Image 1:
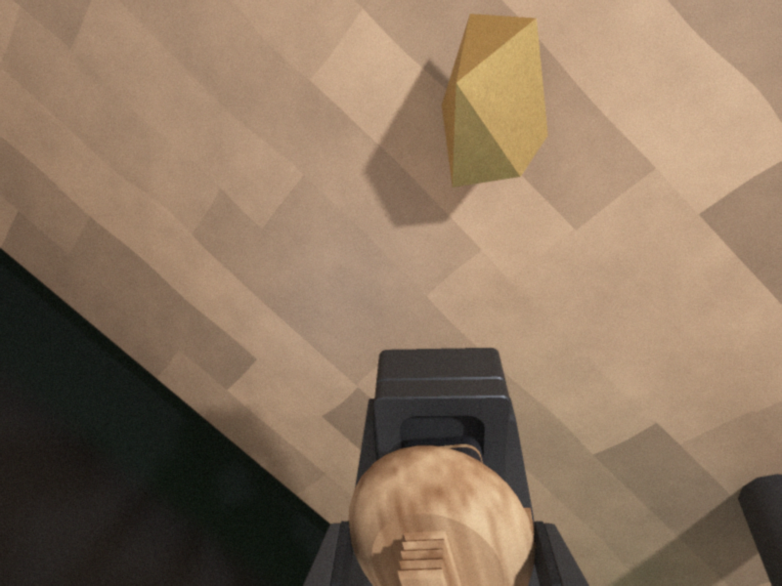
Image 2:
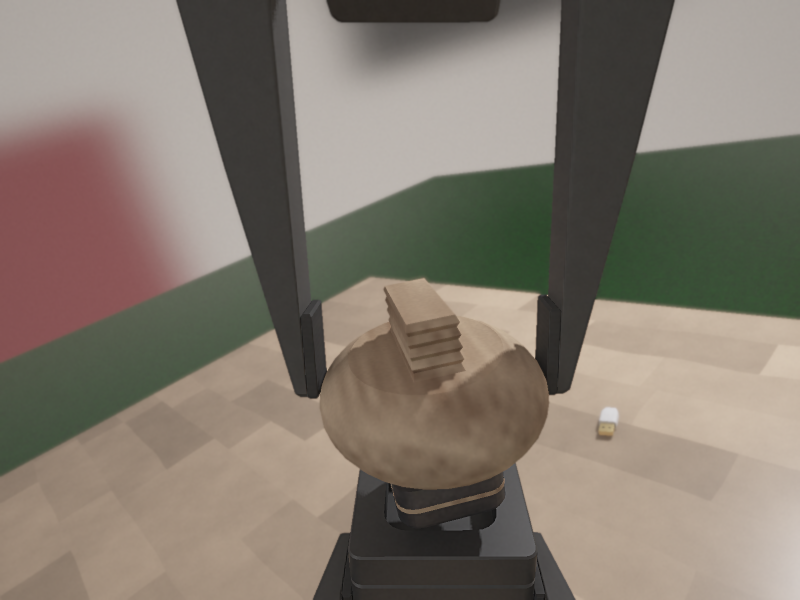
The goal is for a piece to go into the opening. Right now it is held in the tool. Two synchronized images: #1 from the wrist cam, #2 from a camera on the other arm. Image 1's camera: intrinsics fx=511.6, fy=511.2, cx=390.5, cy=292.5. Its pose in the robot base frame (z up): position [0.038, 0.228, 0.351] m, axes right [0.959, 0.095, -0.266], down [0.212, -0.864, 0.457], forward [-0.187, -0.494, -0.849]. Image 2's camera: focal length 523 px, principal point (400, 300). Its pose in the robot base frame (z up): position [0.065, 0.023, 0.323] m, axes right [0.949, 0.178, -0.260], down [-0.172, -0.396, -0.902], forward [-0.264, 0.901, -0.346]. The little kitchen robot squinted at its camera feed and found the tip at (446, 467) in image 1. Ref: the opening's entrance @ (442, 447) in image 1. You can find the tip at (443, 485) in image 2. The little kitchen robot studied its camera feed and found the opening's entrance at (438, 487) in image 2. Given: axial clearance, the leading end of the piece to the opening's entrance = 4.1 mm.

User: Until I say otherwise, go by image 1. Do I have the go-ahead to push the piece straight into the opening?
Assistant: No. Swing the piece's back end 6° right and 4° away from the camera, pivoting on its tip. Roll it 12° clockwise, as seen from its back end. Move the piece 0.0008 m left and 0.0038 m toward the camera. Then guide it straight in.

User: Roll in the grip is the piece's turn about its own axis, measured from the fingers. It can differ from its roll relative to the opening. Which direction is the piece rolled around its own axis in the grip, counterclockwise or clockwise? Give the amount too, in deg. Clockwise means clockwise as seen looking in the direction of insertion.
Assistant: counterclockwise, 12°
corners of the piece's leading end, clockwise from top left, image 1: (401, 441), (475, 434), (490, 491), (419, 496)
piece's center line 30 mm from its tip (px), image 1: (438, 558)
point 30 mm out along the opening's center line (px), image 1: (447, 540)
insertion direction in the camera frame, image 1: [0.04, -0.49, 0.87]
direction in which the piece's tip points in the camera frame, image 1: [0.16, -0.43, 0.89]
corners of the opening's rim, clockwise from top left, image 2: (388, 453), (485, 452), (500, 530), (382, 530)
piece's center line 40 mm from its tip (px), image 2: (419, 317)
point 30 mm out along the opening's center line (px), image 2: (437, 375)
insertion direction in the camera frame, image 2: [0.04, 0.92, 0.40]
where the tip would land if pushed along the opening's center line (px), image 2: (443, 499)
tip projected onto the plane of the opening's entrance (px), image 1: (445, 456)

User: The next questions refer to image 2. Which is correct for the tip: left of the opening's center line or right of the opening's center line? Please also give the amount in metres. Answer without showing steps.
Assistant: right, 0.0011 m

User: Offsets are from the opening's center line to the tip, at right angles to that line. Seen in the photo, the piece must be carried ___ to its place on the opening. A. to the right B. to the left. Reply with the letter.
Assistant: B
